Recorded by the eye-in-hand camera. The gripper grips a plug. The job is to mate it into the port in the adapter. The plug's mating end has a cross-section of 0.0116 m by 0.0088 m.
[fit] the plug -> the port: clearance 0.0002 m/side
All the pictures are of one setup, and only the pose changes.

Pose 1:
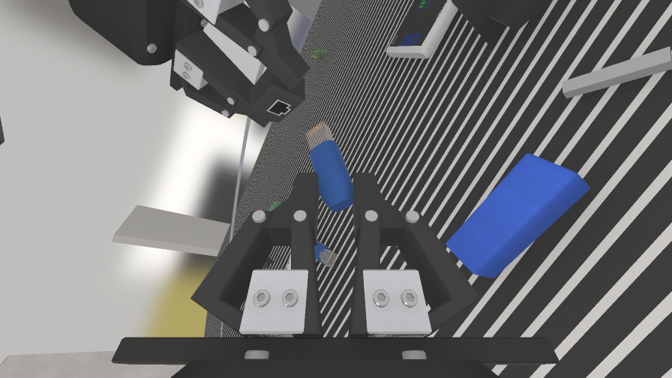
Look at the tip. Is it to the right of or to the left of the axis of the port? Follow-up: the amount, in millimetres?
21.7 mm right

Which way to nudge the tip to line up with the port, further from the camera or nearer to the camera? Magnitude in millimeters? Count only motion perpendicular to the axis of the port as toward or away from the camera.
11.8 mm further

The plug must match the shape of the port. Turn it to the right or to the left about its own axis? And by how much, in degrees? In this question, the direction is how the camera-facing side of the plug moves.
19 degrees left

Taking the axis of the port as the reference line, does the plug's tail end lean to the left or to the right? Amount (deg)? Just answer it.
9 degrees right

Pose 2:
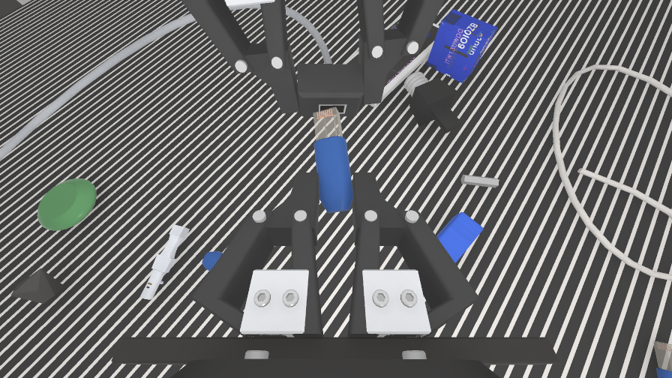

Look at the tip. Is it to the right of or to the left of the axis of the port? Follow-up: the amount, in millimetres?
3.0 mm left

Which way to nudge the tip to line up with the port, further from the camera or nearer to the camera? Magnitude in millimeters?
2.7 mm further

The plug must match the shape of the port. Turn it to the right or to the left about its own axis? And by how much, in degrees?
21 degrees right

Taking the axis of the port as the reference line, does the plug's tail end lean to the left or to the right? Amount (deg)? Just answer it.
4 degrees right

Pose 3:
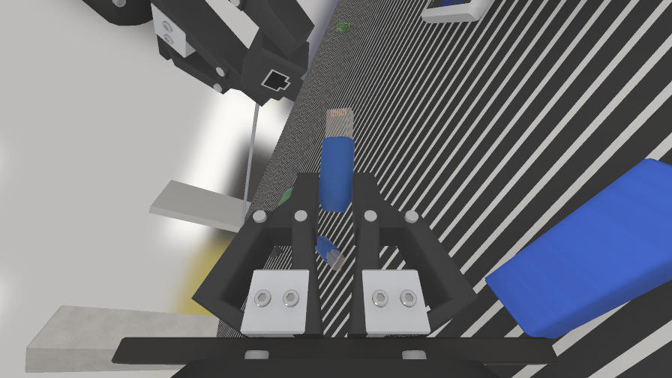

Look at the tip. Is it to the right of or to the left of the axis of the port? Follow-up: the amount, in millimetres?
31.7 mm right

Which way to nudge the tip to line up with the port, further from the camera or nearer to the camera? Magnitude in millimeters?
0.4 mm nearer

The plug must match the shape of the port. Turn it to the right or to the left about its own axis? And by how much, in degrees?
36 degrees left

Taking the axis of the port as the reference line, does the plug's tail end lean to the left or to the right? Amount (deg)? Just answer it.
2 degrees left

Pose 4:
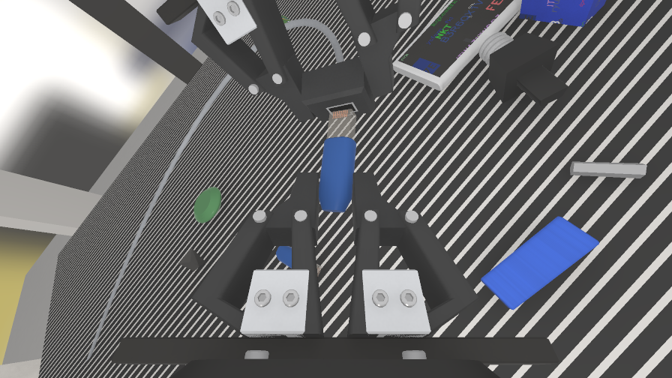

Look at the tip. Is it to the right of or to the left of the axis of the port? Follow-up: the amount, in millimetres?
0.5 mm right

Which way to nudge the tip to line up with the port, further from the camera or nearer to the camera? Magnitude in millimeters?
1.4 mm nearer

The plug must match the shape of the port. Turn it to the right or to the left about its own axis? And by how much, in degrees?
2 degrees right

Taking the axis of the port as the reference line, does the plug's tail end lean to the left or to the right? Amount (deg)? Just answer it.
5 degrees left

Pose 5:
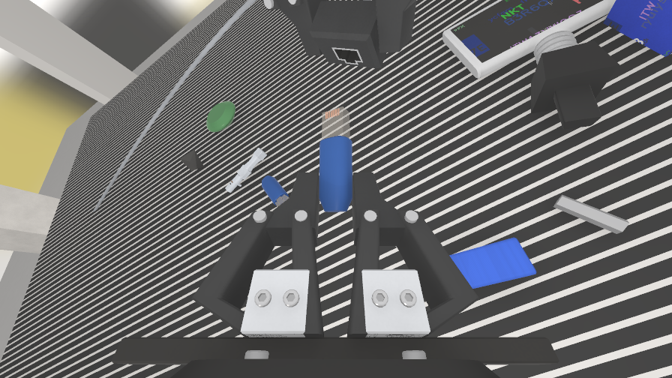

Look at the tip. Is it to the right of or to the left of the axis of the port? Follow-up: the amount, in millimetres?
4.6 mm right

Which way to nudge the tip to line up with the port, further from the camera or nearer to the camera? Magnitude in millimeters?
4.1 mm nearer

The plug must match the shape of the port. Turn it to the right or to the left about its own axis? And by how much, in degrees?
8 degrees right

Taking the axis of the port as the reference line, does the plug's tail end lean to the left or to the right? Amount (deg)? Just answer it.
19 degrees right

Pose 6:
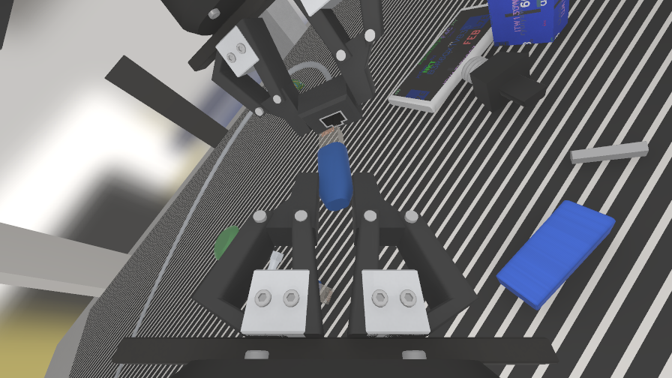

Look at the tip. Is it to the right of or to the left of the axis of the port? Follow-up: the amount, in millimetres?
1.8 mm left

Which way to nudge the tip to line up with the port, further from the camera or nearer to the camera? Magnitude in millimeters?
2.1 mm nearer

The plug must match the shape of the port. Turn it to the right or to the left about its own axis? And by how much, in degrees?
0 degrees

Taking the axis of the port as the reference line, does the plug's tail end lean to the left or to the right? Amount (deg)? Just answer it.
2 degrees right

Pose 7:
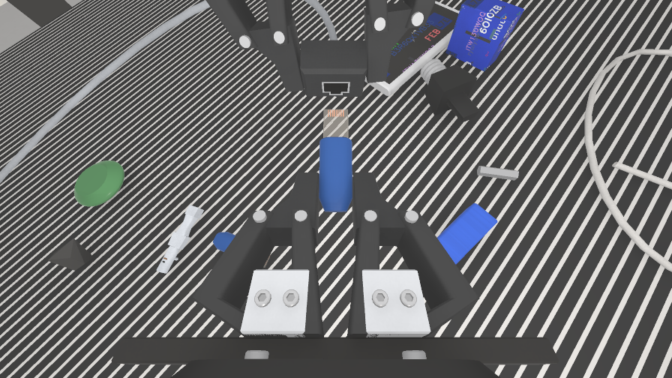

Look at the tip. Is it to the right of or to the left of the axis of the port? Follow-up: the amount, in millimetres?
0.0 mm

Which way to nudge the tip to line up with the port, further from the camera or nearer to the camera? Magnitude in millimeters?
0.0 mm

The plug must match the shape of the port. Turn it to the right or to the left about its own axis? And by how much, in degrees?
0 degrees

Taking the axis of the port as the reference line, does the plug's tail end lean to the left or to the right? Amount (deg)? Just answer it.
0 degrees

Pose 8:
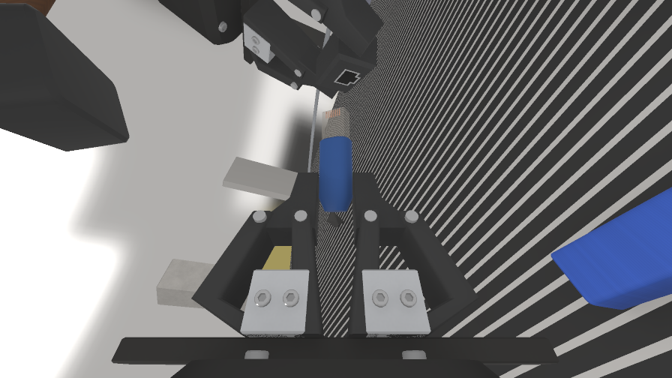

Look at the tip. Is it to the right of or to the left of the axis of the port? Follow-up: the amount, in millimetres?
5.0 mm left

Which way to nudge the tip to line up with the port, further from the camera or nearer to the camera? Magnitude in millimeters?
8.6 mm further

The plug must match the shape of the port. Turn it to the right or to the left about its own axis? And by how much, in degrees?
39 degrees left

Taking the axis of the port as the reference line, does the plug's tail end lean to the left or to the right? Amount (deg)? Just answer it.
1 degree right
